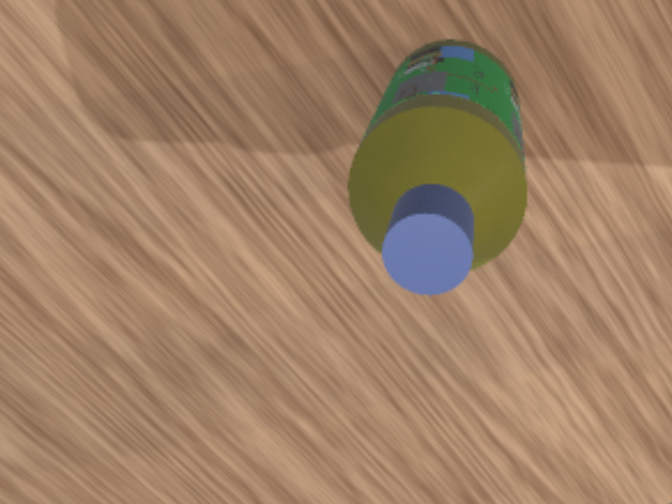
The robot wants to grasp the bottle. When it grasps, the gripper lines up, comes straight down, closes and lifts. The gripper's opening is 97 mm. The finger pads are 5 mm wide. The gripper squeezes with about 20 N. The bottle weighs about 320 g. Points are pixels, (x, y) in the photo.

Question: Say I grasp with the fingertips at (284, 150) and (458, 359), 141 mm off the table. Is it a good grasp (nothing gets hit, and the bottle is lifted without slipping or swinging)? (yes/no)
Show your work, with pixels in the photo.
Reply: Way in: clear.
Between the pads: nothing. They close 9 mm to the side of it.
Answer: no
